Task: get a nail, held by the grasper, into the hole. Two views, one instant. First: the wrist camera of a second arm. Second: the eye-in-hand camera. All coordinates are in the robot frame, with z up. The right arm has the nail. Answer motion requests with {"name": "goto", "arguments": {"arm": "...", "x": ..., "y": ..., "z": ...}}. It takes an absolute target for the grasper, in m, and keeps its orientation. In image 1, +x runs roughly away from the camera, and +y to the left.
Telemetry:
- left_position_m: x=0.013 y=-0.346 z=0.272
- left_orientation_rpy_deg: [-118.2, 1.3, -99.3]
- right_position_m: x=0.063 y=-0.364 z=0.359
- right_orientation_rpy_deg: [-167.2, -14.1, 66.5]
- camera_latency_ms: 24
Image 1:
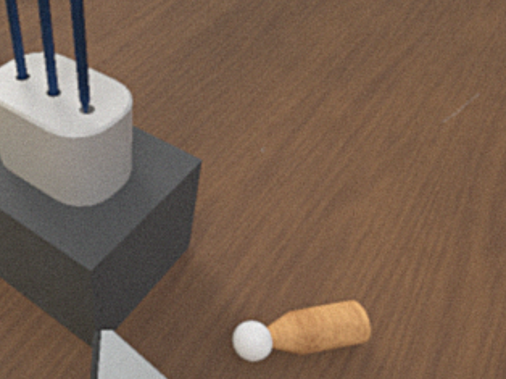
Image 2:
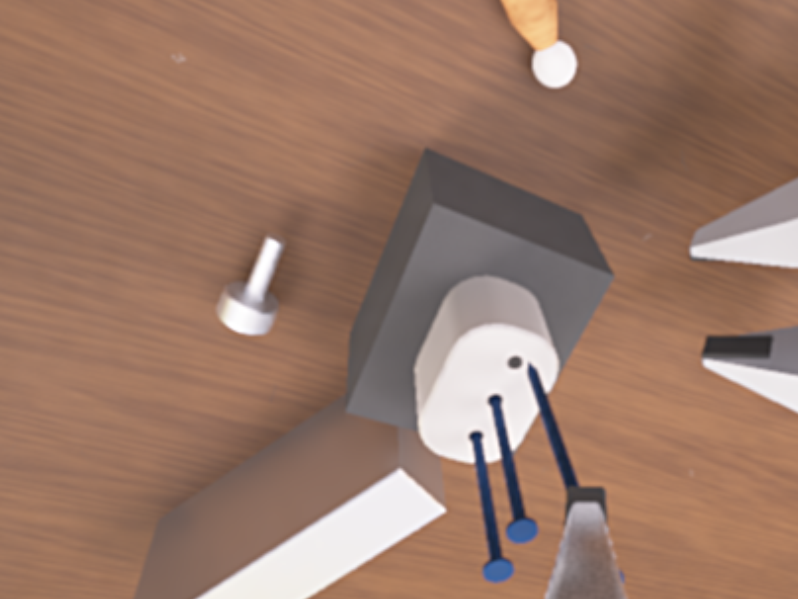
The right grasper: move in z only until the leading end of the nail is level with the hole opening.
{"name": "goto", "arguments": {"arm": "right", "x": 0.063, "y": -0.364, "z": 0.358}}
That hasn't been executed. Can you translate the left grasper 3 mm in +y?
{"name": "goto", "arguments": {"arm": "left", "x": 0.013, "y": -0.343, "z": 0.272}}
